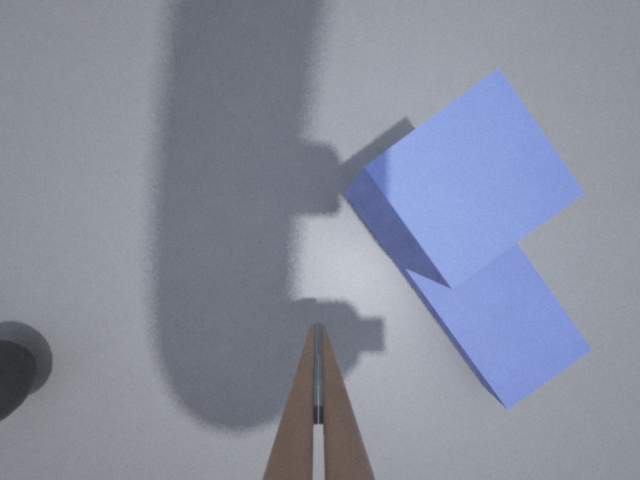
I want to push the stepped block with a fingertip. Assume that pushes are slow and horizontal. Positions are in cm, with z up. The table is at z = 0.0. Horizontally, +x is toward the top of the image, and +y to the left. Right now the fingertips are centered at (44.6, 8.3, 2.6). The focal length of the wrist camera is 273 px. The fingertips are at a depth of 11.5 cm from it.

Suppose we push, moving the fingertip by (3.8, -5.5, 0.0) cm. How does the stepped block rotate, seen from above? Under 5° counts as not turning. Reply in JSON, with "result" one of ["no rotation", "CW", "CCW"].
{"result": "no rotation"}

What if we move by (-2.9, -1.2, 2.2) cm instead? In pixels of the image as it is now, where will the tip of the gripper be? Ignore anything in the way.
(352, 436)

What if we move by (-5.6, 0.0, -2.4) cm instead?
(317, 418)
